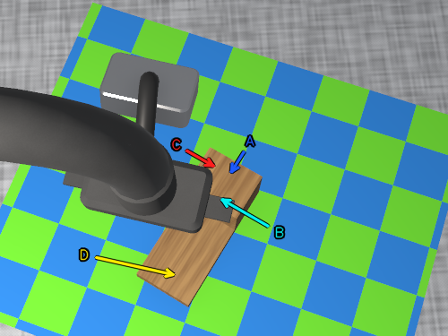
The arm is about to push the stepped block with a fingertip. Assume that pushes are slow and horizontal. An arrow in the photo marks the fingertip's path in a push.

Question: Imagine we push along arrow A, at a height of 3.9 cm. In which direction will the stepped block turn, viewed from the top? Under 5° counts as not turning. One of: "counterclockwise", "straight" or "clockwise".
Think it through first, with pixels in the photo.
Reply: The push goes from (243, 152) to (231, 171).
In the photo, it goes mostly down.
The center of mass is at (211, 207). Projected to the push's height, it's at (212, 201).
The push's line passes through the center of mass.
Pushing down, through the center of mass, slides it with almost no turn.
Answer: straight
